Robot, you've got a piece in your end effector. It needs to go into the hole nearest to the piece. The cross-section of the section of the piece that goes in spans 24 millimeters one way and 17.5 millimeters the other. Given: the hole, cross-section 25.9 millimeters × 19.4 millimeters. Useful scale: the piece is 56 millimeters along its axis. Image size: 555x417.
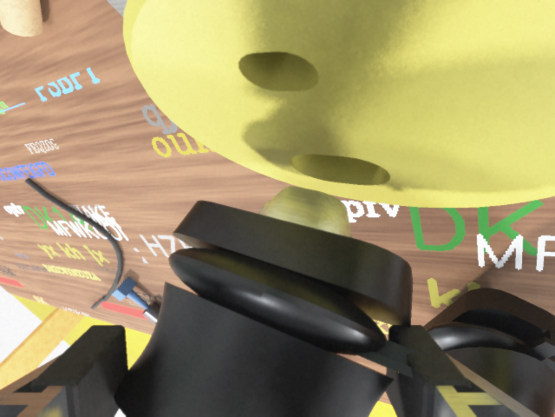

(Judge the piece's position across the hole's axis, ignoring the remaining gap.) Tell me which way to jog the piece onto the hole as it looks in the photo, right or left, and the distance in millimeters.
Right, 4 millimeters
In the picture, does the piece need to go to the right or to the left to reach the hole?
It needs to go to the right.
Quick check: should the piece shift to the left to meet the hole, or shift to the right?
It should shift to the right.
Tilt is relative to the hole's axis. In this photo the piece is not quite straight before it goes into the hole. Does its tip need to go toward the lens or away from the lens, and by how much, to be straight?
Toward the lens, 7°
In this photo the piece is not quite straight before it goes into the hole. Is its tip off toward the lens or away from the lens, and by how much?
Away from the lens, 7°
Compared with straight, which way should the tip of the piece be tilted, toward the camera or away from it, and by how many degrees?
Toward the camera, 7°
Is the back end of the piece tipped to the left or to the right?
left
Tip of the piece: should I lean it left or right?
Left.
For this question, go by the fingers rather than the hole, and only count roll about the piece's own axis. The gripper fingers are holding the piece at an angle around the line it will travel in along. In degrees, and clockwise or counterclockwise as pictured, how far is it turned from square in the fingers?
22 degrees, counterclockwise
